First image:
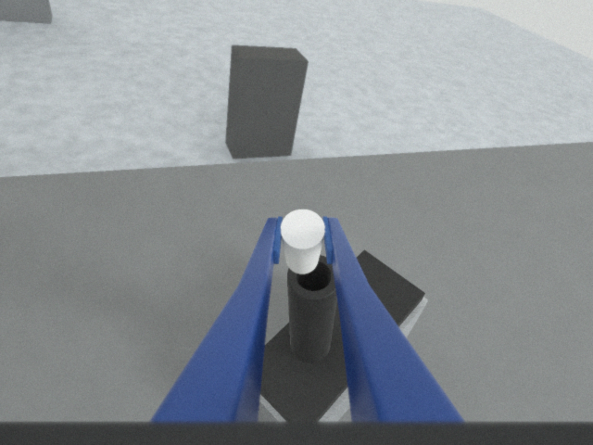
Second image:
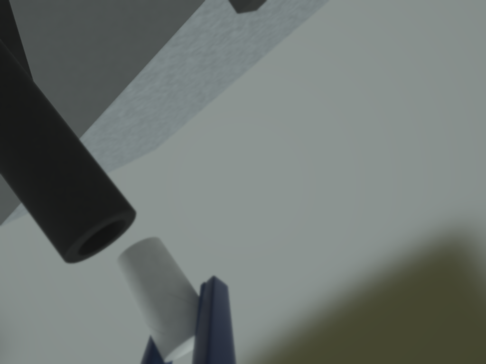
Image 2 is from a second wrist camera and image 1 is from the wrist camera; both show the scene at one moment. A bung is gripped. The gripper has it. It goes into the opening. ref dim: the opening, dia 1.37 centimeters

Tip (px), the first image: (302, 258)
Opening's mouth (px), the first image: (313, 275)
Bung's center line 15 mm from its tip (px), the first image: (302, 242)
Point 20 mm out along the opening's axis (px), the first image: (315, 244)
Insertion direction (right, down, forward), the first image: [0.00, 0.62, 0.78]
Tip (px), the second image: (139, 252)
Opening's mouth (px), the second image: (102, 237)
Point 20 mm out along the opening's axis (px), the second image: (151, 302)
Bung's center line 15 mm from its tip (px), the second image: (169, 304)
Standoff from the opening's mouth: 8.6 mm
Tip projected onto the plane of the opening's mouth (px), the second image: (118, 225)
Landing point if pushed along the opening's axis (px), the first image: (302, 271)
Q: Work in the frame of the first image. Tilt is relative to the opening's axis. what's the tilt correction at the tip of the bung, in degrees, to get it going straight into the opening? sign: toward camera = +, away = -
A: +12°
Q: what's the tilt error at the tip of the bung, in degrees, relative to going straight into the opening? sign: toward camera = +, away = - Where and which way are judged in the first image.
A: -12°
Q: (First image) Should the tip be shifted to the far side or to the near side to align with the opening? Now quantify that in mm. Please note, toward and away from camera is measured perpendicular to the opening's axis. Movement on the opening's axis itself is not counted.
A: Near side, 1.7 mm
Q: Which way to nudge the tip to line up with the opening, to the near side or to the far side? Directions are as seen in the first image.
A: Near side
